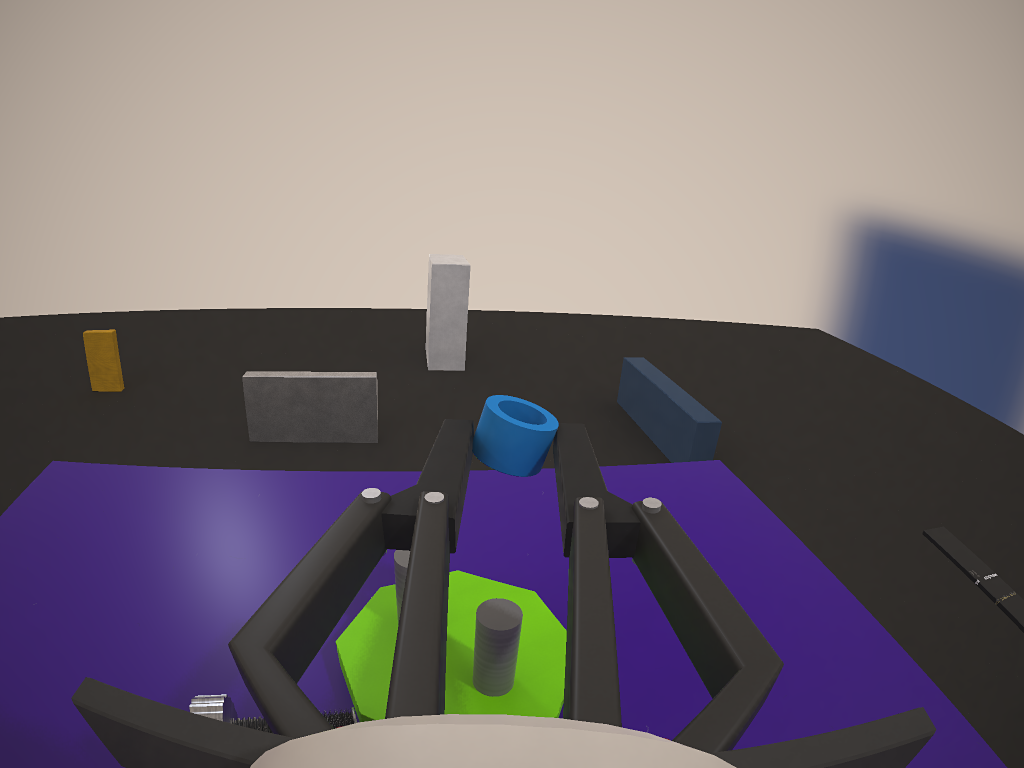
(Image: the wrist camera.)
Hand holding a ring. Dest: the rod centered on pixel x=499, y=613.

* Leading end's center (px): (506, 457)
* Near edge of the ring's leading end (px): (504, 474)
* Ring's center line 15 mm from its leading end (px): (521, 415)
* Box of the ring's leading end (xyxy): [470, 438, 541, 477]
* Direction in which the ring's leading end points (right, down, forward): [-0.32, 0.90, 0.30]
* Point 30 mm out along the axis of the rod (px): (506, 542)
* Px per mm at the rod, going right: 3.1
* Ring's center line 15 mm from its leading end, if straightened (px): (509, 414)
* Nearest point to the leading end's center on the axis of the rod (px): (510, 496)
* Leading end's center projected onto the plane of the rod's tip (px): (497, 568)
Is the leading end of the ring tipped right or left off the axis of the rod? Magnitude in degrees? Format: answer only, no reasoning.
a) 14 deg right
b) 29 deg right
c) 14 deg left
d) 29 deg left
c
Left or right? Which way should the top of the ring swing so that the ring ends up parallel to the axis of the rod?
Left
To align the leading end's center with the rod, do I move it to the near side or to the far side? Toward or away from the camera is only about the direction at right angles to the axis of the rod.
Near side
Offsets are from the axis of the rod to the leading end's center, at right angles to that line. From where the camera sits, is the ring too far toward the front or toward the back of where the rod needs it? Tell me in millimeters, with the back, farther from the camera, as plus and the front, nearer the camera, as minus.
+23.2 mm
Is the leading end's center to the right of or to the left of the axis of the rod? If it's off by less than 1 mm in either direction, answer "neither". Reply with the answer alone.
Left
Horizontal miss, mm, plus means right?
-2.2 mm
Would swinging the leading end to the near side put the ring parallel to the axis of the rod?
No
